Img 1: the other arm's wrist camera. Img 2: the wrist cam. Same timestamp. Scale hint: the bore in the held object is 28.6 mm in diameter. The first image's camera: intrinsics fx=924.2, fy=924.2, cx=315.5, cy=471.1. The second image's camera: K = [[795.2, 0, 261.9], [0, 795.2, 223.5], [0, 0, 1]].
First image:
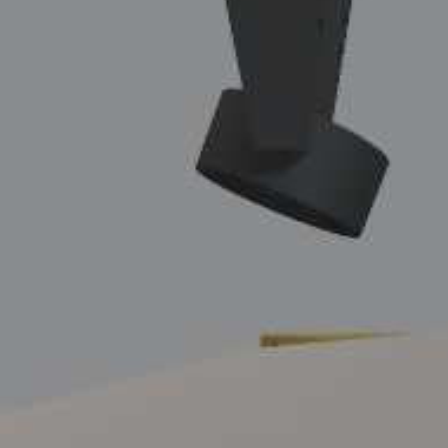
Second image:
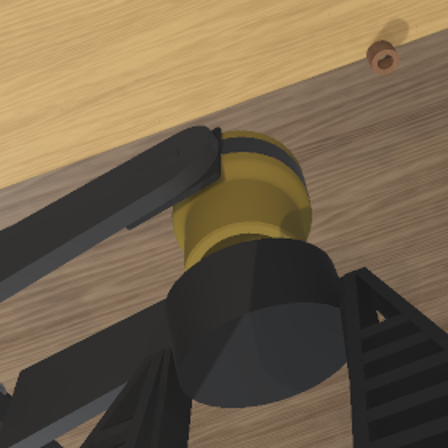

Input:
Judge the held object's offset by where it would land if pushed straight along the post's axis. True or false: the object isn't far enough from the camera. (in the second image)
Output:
True
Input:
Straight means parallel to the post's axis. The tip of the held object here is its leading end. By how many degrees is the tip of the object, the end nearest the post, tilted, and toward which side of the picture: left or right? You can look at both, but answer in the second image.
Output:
9° to the left
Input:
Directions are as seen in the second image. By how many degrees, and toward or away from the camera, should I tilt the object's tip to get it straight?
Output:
19 degrees, away from the camera.
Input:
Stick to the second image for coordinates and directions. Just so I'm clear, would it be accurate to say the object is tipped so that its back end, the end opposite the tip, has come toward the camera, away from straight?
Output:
No
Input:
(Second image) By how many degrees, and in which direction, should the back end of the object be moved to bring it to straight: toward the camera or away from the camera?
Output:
19°, toward the camera
